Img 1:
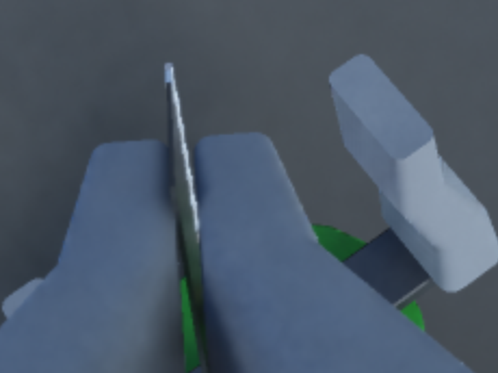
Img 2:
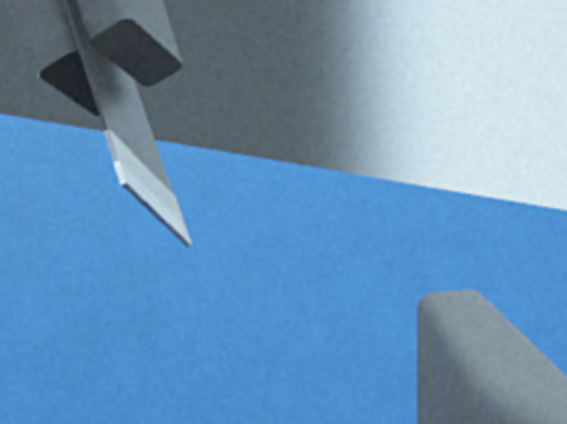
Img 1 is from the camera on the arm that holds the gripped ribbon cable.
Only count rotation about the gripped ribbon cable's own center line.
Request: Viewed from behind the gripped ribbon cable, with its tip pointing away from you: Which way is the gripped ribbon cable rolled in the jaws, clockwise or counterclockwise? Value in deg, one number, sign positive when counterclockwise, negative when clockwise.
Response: 5

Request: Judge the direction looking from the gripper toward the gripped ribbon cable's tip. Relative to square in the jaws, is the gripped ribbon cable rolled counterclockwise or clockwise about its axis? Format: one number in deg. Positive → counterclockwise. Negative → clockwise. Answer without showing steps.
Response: 5
